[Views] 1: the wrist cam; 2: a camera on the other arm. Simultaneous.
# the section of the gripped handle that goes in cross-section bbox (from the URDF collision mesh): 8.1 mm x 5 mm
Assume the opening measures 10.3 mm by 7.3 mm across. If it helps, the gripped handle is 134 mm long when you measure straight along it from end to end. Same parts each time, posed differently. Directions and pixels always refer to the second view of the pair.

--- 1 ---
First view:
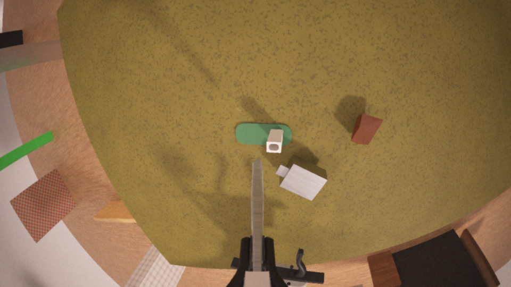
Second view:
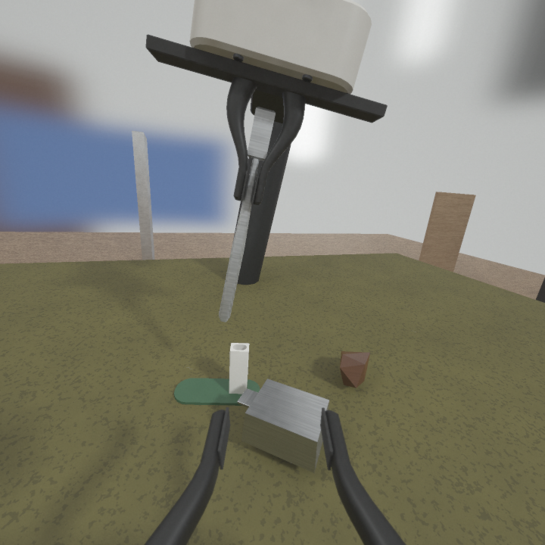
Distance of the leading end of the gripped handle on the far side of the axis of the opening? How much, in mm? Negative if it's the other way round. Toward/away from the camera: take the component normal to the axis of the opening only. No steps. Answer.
-3
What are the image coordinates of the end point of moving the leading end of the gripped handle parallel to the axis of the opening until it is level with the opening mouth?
(222, 349)
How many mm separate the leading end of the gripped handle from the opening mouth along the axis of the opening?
23 mm

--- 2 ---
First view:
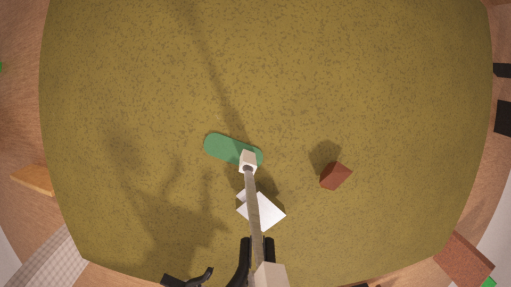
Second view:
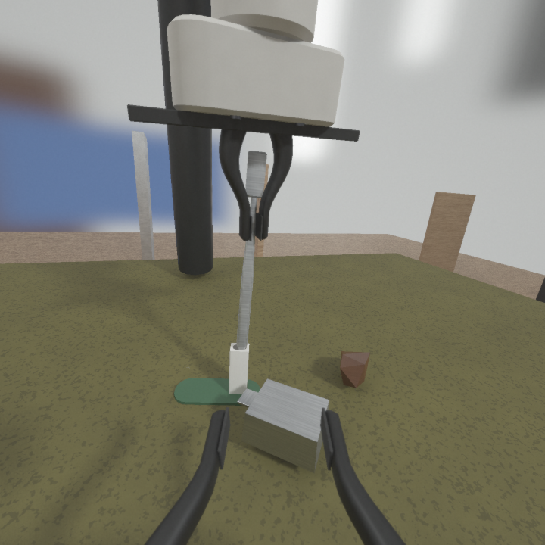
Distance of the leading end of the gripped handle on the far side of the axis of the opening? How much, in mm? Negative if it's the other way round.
-2
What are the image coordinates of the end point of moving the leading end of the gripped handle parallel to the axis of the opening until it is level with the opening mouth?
(241, 349)
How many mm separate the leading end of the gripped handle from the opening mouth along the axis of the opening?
0 mm

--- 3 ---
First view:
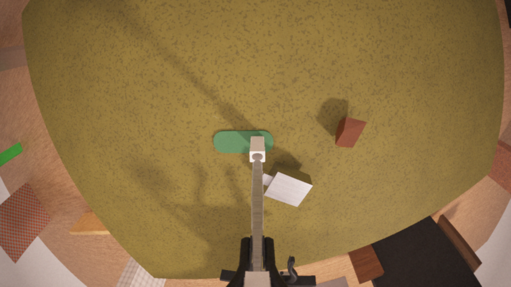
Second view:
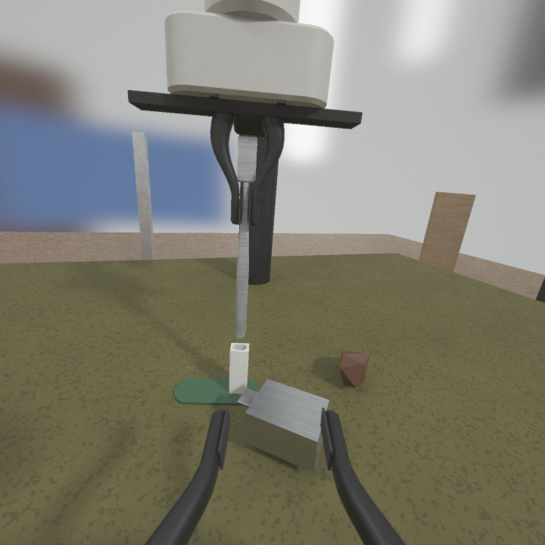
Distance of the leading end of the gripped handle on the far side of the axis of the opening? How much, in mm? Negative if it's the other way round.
0
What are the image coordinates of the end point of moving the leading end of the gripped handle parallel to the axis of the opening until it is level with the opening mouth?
(239, 347)
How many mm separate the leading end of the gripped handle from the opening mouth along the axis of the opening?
9 mm
